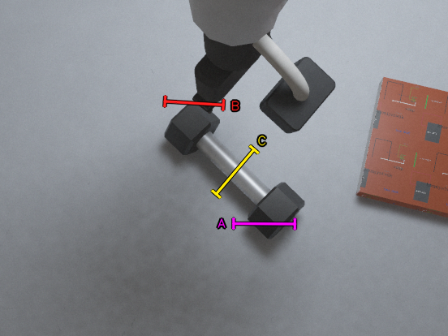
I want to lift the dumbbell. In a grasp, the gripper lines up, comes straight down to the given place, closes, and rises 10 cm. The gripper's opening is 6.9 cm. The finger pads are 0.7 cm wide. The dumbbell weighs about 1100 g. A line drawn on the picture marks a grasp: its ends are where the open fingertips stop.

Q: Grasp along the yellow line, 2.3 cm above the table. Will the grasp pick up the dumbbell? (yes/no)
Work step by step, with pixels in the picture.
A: Open fingertips: [216, 194] and [254, 149]
Way in: clear.
The fingers overlap it by 1.5 cm from their tips.
Width at the pads: 2.3 cm
Once gripped, the pads press on it about 5° from head-on.
Weight: about 1100 g
Center of mass: [233, 168], 0.3 cm horizontally from the middle of where it's gripped
The pads can hold that.
Answer: yes
